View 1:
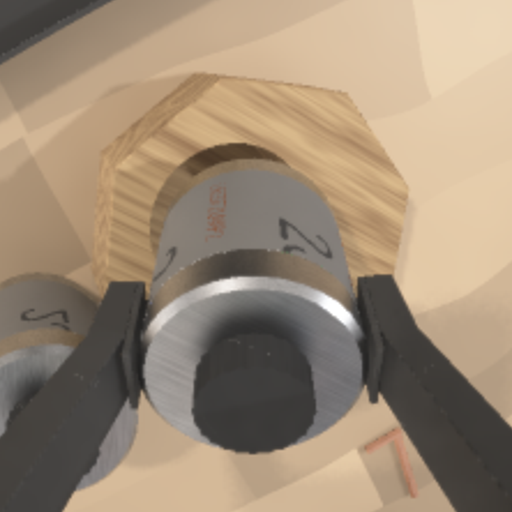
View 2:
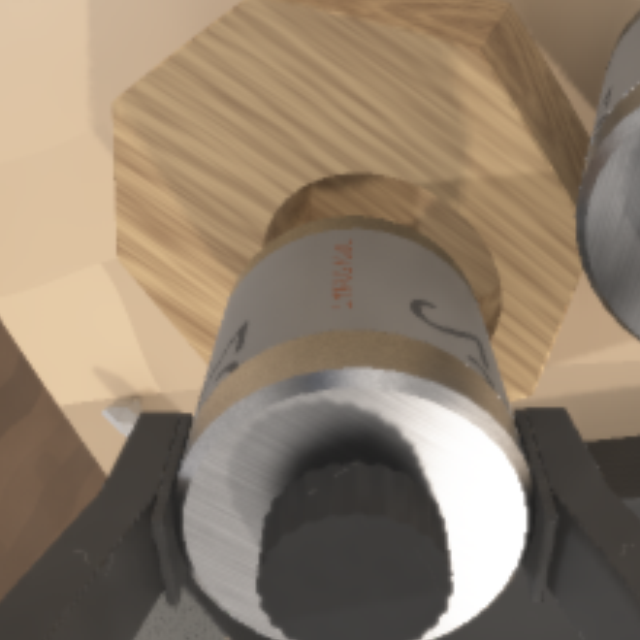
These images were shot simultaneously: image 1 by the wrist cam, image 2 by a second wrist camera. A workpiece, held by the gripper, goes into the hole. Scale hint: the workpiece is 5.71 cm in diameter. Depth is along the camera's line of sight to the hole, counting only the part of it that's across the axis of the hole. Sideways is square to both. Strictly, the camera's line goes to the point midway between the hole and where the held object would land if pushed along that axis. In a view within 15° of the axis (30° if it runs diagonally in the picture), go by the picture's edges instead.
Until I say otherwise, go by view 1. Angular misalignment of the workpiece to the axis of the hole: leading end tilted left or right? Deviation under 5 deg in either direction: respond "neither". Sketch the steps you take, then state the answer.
Leading end at (250, 236)
50 mm back along its center line: (252, 328)
If it were straight, that would be at (312, 288)
The difference has a component of 55.1 px left
At about 3.54 px/mm, that's 55.1 / 3.54 = 15.6 mm
Its rear end leans asin(15.6 / 50) = 18° that way, so its leading end points right
Final answer: Right

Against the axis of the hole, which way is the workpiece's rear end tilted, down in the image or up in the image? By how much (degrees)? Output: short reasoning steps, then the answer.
Leading end at (250, 236)
50 mm back along its center line: (252, 328)
If it were straight, that would be at (312, 288)
The difference has a component of 38.2 px down in the image
At about 3.47 px/mm, that's 38.2 / 3.47 = 11.0 mm
Its rear end leans asin(11.0 / 50) = 13° that way, so its leading end points up in the image
Final answer: 13 deg down

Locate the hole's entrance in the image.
(232, 226)

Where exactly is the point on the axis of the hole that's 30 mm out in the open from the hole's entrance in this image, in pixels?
(261, 251)

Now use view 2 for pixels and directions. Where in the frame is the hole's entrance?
(378, 285)

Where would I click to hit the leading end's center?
(352, 334)

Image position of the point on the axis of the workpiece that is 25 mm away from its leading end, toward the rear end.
(352, 390)

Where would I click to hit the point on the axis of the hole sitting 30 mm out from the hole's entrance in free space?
(336, 362)

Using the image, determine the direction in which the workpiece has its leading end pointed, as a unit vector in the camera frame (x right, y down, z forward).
[0.00, -0.57, 0.82]

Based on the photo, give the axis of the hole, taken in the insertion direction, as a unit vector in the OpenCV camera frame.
[0.32, -0.70, 0.64]

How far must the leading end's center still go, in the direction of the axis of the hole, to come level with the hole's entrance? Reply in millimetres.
18.1 mm

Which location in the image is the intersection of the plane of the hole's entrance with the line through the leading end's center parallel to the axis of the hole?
(376, 289)

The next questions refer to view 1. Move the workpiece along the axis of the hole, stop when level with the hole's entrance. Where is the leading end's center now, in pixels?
(233, 222)

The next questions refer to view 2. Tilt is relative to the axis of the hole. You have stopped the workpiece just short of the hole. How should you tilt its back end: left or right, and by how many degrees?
Left, 12°
